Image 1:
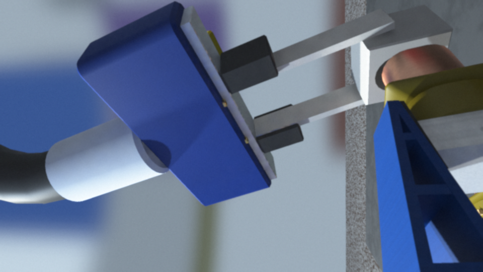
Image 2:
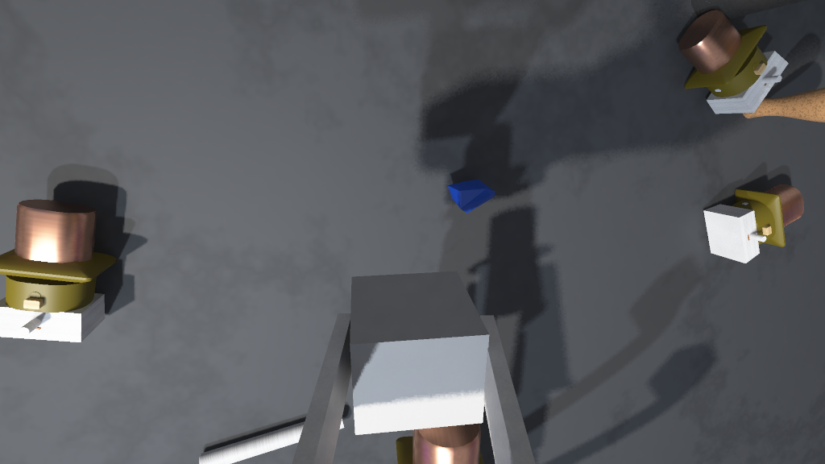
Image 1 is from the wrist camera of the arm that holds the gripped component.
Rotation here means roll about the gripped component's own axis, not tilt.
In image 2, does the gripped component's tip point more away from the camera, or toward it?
toward
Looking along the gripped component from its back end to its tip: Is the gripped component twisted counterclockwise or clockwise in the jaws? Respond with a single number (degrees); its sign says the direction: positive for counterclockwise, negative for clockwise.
15
